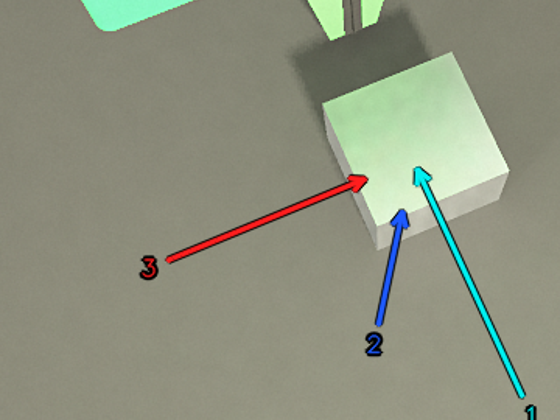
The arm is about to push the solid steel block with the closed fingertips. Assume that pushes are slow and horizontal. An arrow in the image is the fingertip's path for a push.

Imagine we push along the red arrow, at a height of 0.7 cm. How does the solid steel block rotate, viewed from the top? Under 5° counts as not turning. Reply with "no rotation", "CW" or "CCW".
no rotation

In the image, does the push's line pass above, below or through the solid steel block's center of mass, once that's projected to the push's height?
Through it

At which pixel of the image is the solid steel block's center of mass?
(413, 153)

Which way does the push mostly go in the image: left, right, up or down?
right

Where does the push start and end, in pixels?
From (168, 259) to (364, 179)
